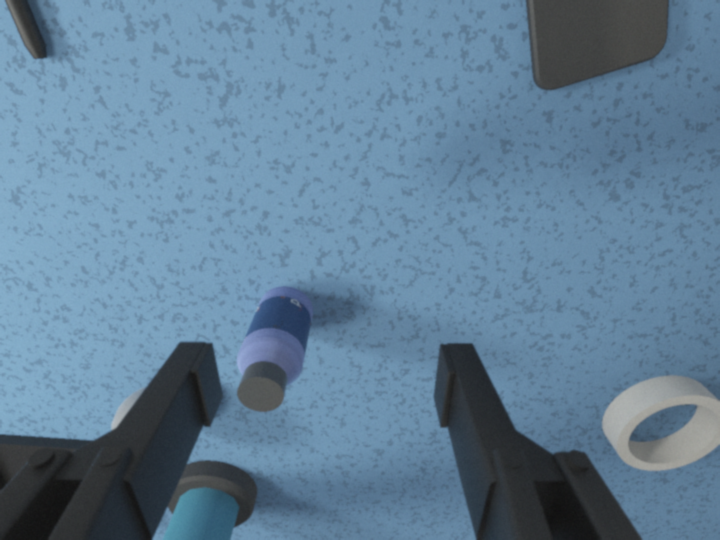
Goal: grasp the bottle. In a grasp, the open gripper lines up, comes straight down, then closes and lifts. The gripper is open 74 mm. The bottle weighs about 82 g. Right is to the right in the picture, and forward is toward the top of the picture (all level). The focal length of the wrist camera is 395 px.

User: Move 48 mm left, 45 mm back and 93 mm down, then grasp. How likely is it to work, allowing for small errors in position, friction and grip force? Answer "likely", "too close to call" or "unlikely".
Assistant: unlikely

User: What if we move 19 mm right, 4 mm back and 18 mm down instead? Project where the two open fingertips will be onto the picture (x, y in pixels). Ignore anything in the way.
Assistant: (284, 345) and (477, 346)

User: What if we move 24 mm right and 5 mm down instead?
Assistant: (292, 360) and (502, 361)

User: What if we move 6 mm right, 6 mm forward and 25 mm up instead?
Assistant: (210, 413) and (476, 415)

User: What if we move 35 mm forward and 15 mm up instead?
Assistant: (179, 304) and (457, 306)
